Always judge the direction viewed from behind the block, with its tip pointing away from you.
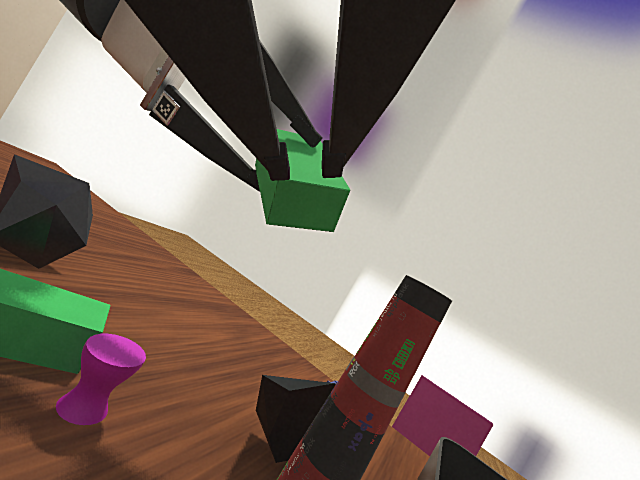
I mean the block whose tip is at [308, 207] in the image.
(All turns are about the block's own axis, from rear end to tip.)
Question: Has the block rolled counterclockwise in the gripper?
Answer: no
